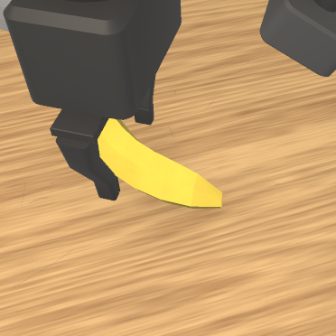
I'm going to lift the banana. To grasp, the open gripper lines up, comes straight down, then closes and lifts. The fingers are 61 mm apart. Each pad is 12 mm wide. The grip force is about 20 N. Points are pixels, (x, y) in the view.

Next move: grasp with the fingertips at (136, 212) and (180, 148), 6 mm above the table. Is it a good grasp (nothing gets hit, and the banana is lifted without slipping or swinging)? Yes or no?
Yes
